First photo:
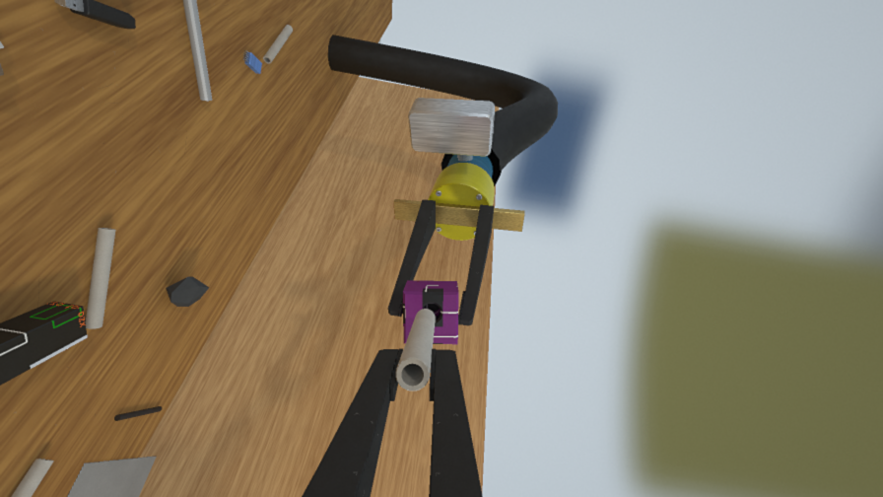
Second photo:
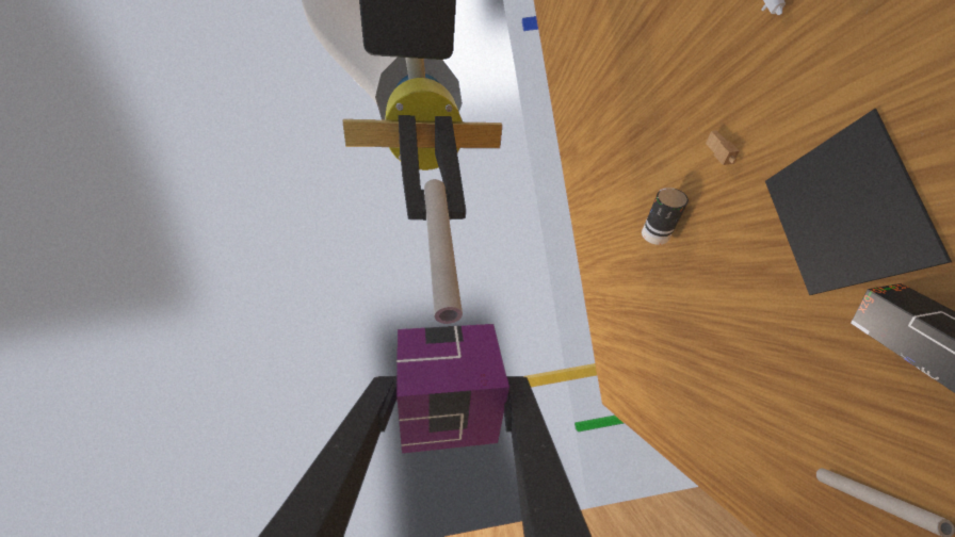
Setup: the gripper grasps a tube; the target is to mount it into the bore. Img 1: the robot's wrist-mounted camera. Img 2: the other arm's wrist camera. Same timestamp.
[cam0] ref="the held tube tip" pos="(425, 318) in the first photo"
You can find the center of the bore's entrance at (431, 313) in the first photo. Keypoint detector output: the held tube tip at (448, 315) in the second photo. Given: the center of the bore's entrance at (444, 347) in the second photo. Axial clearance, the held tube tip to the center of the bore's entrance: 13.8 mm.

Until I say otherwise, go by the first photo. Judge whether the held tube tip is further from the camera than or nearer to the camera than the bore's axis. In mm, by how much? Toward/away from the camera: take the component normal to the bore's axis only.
1 mm nearer
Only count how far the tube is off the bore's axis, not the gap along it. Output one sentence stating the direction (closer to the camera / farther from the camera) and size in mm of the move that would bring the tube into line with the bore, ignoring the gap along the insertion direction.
Move it 1 mm farther from the camera.
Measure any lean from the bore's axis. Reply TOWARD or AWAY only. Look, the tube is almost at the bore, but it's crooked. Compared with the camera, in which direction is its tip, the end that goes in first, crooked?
AWAY
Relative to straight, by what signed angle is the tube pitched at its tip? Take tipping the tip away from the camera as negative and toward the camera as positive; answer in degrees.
-8°
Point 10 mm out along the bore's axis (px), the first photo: (430, 319)
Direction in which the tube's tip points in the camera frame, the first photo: [0.00, -0.02, 1.00]
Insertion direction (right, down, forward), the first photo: [0.01, -0.16, 0.99]
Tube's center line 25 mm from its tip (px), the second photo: (443, 267)
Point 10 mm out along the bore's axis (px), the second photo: (442, 326)
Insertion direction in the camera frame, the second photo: [0.15, 0.62, -0.77]
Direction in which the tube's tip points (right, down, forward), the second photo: [0.14, 0.73, -0.67]
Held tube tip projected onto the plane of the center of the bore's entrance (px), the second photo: (452, 343)
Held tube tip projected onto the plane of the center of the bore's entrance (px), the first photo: (426, 310)
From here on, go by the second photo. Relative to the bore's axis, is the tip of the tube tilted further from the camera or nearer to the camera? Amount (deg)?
8° further
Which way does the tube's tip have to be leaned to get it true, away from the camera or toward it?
Toward
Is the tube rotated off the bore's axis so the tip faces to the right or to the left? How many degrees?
1° left
